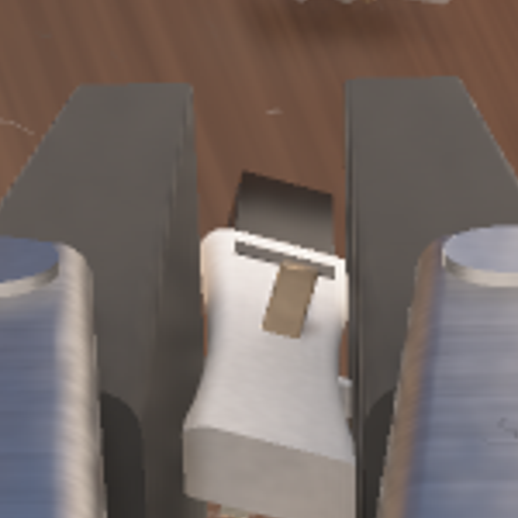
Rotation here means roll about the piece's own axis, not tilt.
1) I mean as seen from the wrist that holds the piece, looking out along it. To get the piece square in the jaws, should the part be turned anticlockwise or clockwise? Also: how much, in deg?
17.0° anticlockwise

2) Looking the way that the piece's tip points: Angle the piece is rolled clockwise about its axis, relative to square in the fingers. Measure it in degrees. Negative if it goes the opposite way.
17.0

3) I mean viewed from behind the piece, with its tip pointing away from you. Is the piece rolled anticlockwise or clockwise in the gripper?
clockwise

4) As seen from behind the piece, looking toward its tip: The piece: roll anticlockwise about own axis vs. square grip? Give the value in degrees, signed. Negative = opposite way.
-17.0
